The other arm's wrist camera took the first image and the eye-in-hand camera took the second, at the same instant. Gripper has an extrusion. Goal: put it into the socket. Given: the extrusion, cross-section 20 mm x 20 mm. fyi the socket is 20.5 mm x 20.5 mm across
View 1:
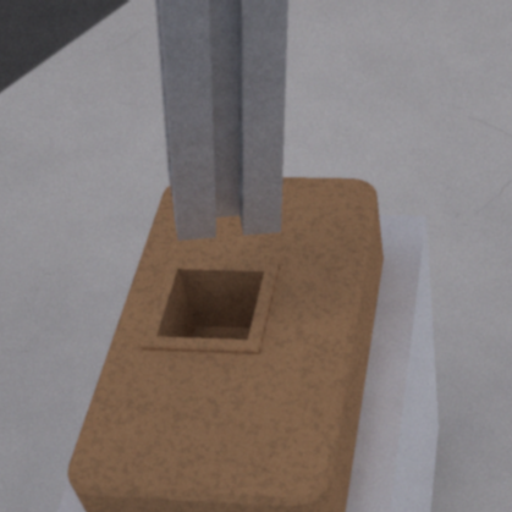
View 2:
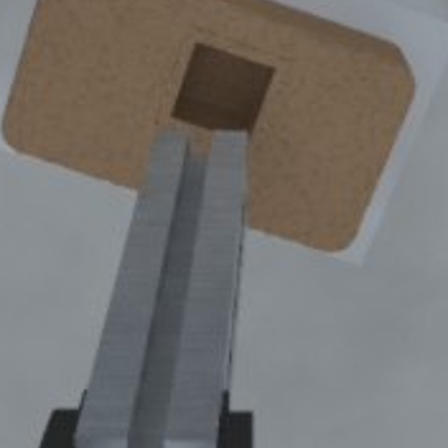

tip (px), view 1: (223, 201)
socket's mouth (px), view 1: (211, 303)
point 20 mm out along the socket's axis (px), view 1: (192, 238)
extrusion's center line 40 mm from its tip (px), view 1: (219, 26)
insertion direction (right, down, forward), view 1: [0.07, 0.63, 0.78]
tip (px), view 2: (202, 169)
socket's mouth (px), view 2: (222, 93)
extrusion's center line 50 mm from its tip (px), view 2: (178, 313)
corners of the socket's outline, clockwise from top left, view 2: (195, 41), (275, 68), (248, 143), (169, 117)
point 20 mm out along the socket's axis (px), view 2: (218, 118)
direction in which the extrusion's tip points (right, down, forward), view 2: [0.04, -0.46, 0.89]
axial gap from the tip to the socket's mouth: 30.9 mm
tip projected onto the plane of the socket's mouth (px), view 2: (209, 124)
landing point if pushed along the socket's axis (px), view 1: (249, 305)
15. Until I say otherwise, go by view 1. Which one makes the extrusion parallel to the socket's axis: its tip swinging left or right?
right
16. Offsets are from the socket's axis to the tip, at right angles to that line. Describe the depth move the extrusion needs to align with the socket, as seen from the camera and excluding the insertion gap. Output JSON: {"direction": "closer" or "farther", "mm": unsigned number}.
{"direction": "farther", "mm": 3.7}
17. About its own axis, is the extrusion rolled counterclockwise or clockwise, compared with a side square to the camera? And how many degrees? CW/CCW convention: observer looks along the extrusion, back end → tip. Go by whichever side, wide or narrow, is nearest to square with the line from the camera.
counterclockwise, 6°
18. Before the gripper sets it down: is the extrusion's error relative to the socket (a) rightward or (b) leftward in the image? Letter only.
a
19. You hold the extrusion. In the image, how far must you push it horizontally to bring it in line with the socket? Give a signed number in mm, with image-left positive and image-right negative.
+8.0 mm
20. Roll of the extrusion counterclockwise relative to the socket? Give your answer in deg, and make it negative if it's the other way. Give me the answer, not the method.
19
